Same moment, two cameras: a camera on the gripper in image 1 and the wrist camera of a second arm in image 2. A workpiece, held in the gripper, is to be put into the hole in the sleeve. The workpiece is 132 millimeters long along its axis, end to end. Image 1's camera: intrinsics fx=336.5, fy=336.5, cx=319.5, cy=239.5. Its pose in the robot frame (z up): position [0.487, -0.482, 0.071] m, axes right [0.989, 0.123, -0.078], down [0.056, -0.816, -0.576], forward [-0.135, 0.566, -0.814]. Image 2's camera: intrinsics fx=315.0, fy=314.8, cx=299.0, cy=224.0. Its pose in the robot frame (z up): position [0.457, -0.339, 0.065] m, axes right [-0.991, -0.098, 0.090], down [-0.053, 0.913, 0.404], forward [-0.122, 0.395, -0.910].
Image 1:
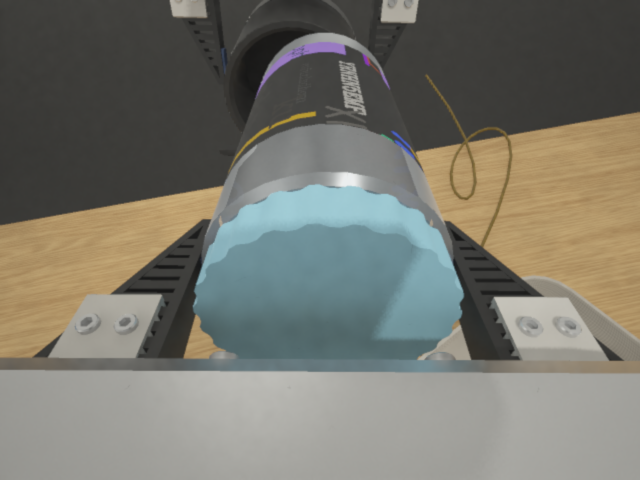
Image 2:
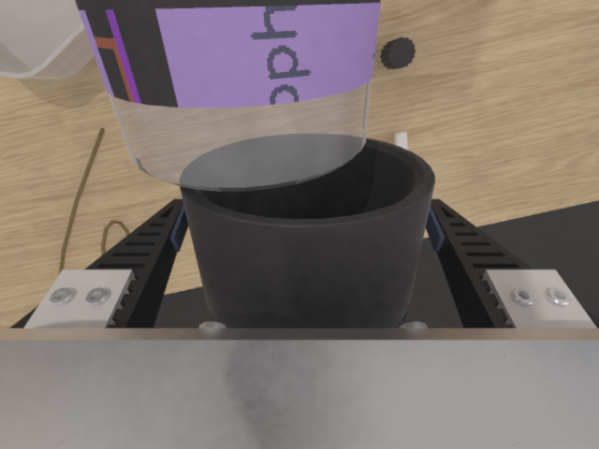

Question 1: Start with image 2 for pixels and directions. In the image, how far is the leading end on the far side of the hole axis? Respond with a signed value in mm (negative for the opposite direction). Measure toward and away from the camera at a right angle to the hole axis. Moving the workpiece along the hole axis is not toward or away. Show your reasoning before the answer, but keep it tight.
Image 2: leading end at [252, 140], hole at [305, 164]
Image 1: leading end at [324, 103], hole at [295, 100]
Let g be the gap along the axis, d the offset away from image 2's camera, and s the offset to the right in image 2
s ≈ -15.9 mm
In image 2 it looks 7.2 mm out along the axis: 0.94 g + 0.33 d + 0.03 s = 7.2
In image 1 it looks -0.7 mm out along the axis: 0.44 g + 0.88 d + 0.19 s = -0.7
Solving: g = 8.8 mm, d = -1.8 mm
So: -1.8
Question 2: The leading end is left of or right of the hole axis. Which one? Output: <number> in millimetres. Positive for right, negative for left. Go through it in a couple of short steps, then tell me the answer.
Leading end at [252, 140], hole at [305, 164]
Gap along the axis ≈ 8.7 mm
Pushed straight in, it lands at [255, 168]
Its miss has a component of 50.8 px left
Scale that way ≈ 3.2 px/mm
Offset = 50.8 / 3.2 = 15.9 mm
So: -15.9
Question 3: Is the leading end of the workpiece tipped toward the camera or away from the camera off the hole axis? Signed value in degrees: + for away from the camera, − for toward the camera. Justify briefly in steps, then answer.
If it were straight, the workpiece would be seen about 75° from end-on
It's seen about 70° from end-on
Its tail end leans 75 - 70 = 5° toward the camera, so its leading end points away from the camera
So: 5
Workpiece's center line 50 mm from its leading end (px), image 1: [324, 151]
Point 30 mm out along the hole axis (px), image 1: [291, 129]
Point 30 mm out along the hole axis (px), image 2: [304, 56]
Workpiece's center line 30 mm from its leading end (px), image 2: [239, 19]
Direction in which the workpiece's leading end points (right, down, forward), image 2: [0.02, 0.82, 0.58]
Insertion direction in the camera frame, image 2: [0.02, 0.86, 0.51]
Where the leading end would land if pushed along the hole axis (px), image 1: [323, 96]
